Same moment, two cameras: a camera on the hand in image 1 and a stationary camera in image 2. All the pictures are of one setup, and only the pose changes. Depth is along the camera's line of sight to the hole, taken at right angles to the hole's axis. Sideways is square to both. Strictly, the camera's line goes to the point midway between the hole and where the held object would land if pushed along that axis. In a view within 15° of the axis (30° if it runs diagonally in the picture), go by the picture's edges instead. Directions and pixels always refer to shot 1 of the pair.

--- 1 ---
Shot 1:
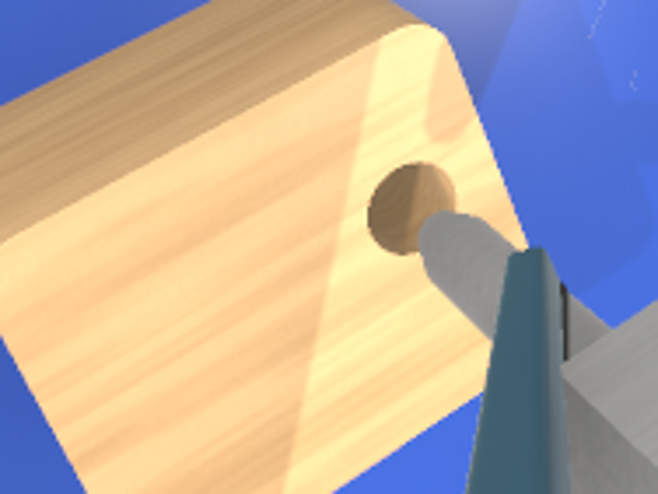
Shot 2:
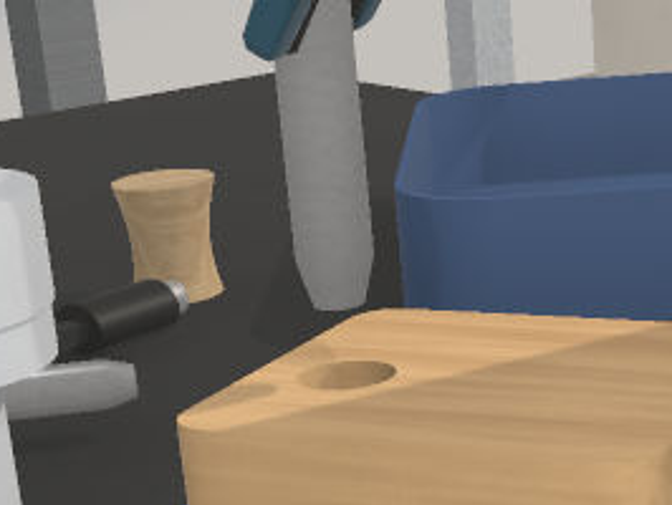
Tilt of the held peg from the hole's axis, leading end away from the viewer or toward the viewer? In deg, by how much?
0°

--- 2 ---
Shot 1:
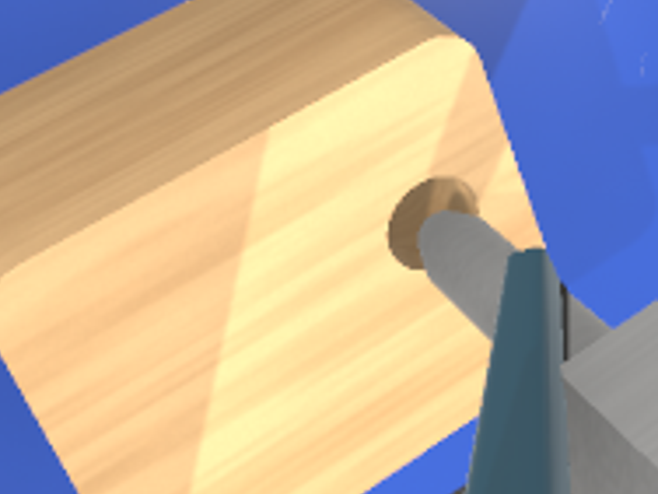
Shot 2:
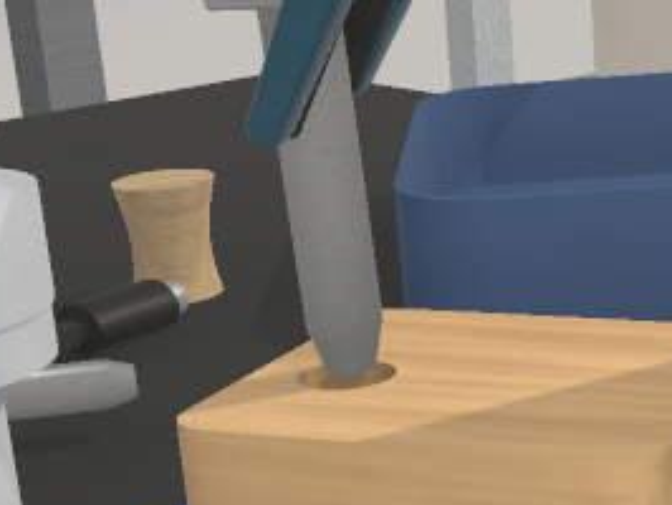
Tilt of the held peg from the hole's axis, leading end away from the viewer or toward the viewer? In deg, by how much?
5° away
